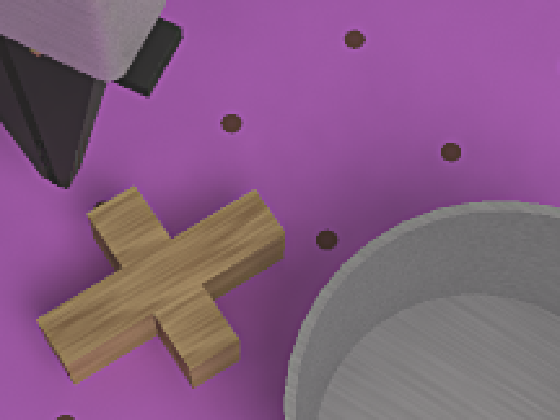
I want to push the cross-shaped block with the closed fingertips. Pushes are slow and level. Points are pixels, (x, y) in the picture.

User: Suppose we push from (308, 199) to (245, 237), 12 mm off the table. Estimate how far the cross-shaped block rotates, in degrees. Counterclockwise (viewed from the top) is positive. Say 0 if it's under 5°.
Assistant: 0
